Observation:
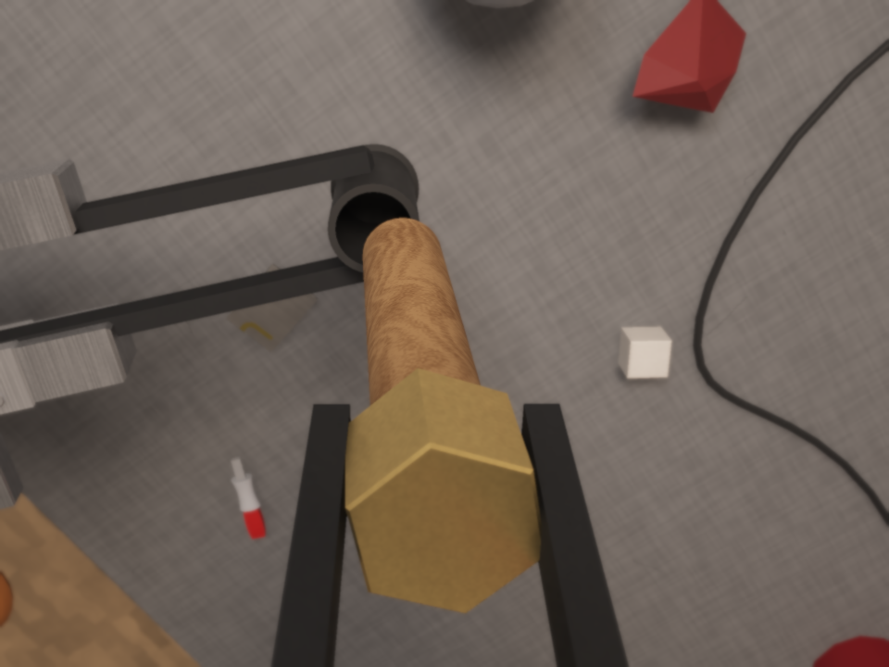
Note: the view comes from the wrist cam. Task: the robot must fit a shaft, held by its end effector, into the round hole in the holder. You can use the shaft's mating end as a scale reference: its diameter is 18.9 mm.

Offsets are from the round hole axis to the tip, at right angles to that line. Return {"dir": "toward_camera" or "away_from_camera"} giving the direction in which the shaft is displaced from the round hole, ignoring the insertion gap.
{"dir": "away_from_camera"}
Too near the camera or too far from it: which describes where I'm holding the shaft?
Too far from it.
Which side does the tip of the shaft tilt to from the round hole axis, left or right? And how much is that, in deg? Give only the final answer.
2 degrees left
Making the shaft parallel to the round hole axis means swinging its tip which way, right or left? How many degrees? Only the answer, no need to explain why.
2 degrees right
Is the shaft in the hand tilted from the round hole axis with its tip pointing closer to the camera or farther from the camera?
Closer
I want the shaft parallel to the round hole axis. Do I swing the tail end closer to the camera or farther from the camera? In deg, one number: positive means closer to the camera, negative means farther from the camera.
3
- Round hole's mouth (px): (374, 229)
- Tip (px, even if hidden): (402, 254)
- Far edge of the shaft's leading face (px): (402, 286)
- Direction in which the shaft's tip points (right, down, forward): [-0.10, -0.42, 0.90]
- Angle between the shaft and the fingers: 6 degrees
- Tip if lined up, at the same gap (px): (373, 243)
